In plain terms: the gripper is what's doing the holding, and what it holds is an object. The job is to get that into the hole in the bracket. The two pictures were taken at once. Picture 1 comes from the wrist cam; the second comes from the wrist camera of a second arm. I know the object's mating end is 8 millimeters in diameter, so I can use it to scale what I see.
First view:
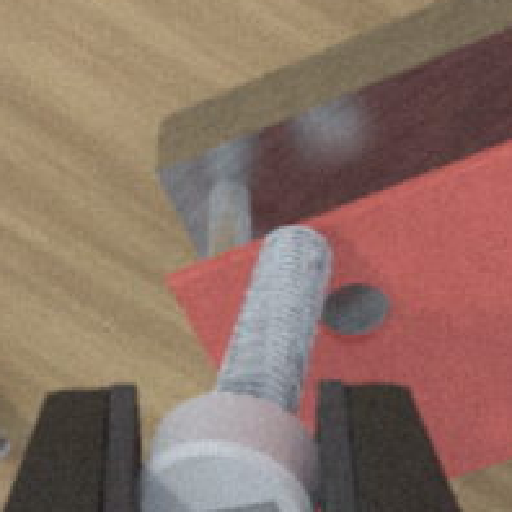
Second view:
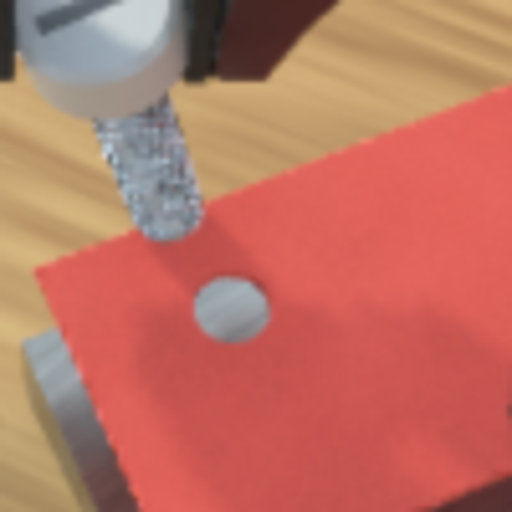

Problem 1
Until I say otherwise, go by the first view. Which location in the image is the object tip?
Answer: [297, 256]

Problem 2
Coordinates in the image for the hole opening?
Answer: [355, 314]

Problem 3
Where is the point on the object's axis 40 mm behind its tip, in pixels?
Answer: [227, 500]

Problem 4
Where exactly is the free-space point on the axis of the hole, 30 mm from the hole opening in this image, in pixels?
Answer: [381, 490]

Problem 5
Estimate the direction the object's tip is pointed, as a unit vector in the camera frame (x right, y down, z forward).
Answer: [0.19, -0.59, 0.79]

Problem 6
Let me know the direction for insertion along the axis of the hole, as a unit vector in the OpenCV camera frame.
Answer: [0.00, -0.60, 0.80]

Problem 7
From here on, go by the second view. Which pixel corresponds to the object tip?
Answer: [168, 210]

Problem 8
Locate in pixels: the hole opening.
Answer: [232, 306]

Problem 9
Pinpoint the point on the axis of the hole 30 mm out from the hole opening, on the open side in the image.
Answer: [256, 185]

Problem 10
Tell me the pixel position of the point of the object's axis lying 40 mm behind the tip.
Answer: [97, 18]

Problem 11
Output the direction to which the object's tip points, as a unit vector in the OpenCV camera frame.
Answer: [0.12, 0.36, 0.93]

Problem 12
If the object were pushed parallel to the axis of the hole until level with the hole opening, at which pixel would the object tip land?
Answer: [166, 222]

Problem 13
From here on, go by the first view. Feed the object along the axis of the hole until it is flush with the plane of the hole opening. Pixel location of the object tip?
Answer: [295, 240]

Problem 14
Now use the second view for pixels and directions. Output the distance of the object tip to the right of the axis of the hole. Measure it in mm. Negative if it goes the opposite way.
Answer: -8.3

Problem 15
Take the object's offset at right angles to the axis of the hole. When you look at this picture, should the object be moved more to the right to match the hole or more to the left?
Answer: right

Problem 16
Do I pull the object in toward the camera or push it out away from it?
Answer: Pull it in toward the camera, 8.6 mm.

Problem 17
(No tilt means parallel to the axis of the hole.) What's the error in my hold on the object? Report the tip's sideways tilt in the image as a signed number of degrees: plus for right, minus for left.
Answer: 11°

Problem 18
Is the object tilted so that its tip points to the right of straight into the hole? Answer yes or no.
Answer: yes

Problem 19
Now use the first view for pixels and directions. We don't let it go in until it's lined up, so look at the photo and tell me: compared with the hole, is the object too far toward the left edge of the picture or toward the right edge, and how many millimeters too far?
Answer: Toward the left edge, 5.5 mm

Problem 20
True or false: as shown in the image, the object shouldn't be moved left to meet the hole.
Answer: True
